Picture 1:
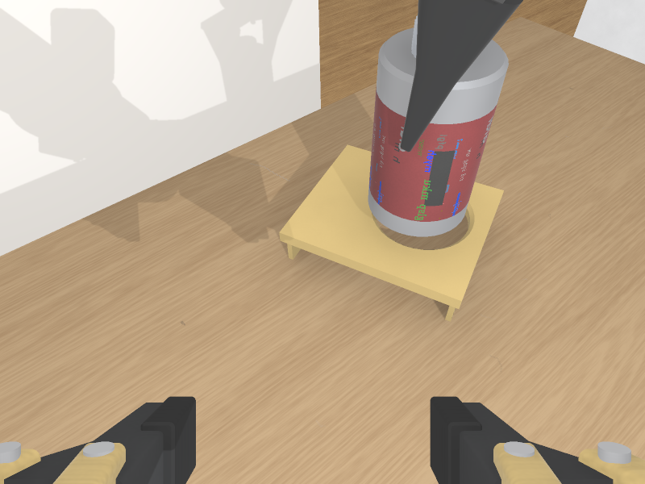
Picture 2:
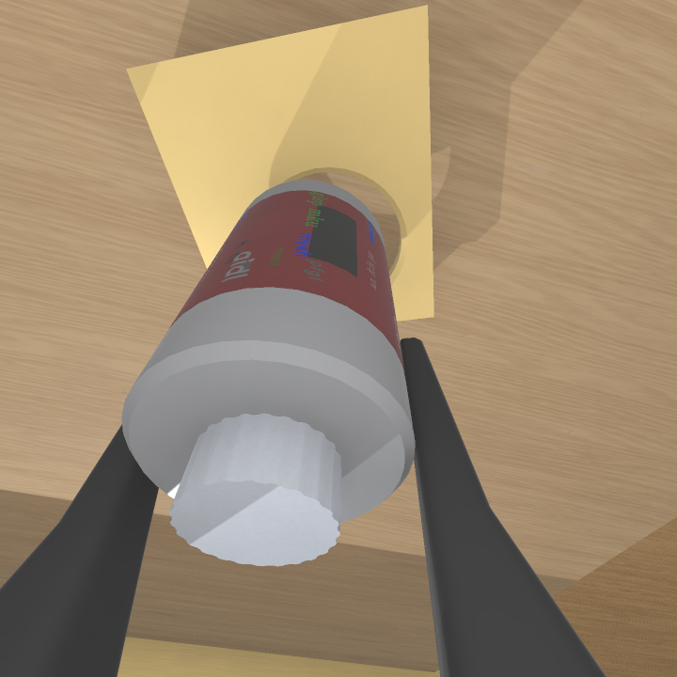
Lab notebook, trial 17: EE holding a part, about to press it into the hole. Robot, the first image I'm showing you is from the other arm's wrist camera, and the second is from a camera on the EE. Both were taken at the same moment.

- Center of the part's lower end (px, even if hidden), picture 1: (416, 203)
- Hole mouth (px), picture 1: (422, 211)
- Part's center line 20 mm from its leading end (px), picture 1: (421, 175)
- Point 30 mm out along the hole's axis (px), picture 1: (430, 170)
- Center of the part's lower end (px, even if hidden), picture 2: (310, 255)
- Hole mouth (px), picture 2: (330, 248)
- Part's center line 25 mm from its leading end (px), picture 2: (303, 290)
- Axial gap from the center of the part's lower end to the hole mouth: 10 mm
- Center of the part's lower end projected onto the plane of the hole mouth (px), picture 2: (312, 243)
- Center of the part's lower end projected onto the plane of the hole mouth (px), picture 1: (413, 217)
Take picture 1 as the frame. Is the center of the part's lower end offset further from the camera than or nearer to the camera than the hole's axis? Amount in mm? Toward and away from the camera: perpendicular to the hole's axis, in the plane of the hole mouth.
6 mm nearer
